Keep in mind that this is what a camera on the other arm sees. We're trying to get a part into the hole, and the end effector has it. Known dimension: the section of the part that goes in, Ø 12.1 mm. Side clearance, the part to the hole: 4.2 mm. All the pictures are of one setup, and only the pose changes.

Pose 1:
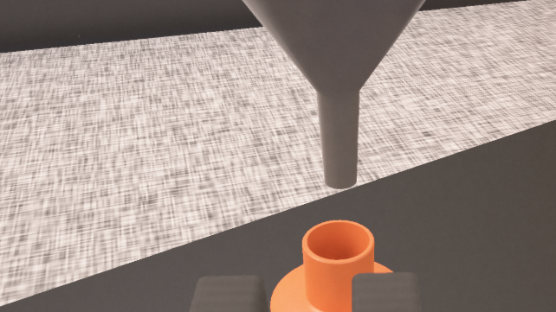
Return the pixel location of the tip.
(340, 180)
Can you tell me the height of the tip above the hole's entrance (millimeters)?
25.0 mm

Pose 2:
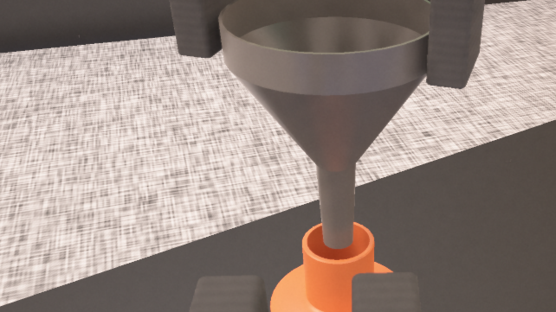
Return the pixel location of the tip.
(338, 239)
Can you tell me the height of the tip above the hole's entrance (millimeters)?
0.1 mm

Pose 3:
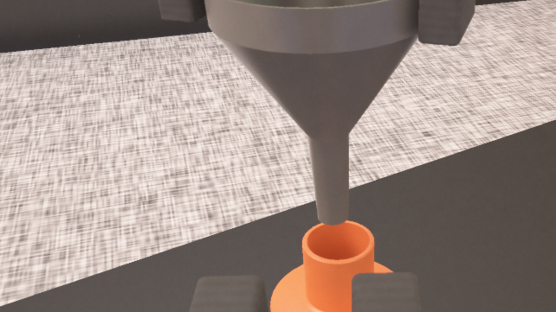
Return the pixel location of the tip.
(333, 216)
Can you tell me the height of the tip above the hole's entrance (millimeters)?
10.4 mm

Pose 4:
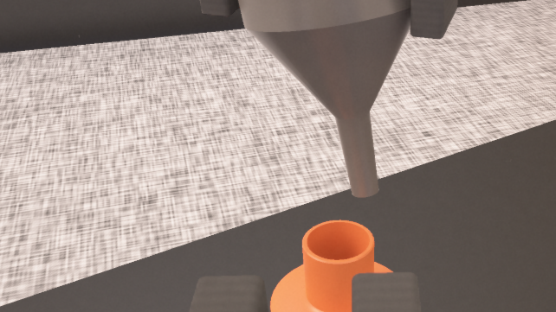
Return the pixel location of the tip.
(365, 191)
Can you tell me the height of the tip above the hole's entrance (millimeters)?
1.1 mm

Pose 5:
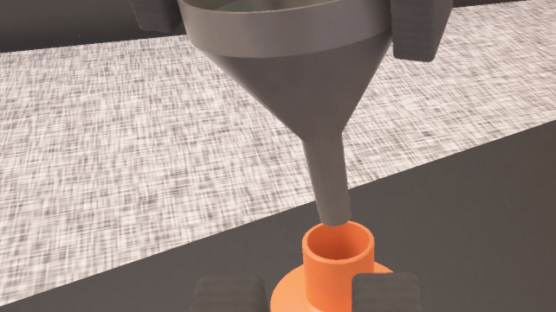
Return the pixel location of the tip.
(335, 217)
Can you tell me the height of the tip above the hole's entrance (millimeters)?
10.8 mm

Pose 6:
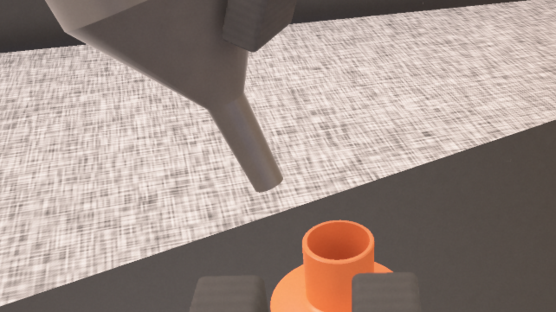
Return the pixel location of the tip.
(269, 183)
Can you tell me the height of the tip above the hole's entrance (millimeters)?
18.6 mm

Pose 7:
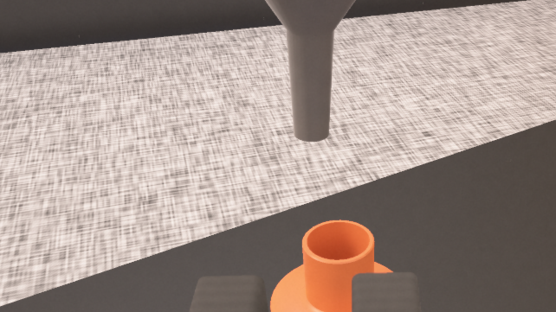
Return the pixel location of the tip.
(311, 133)
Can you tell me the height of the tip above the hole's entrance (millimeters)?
43.6 mm

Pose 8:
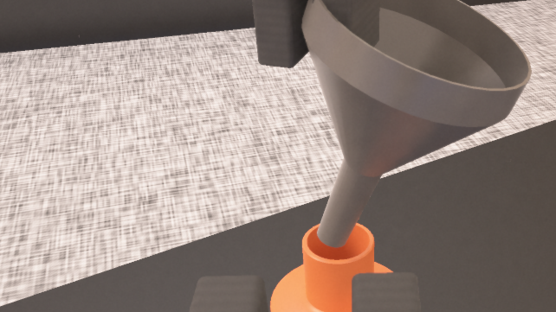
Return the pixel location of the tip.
(331, 236)
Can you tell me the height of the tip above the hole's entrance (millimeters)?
6.3 mm
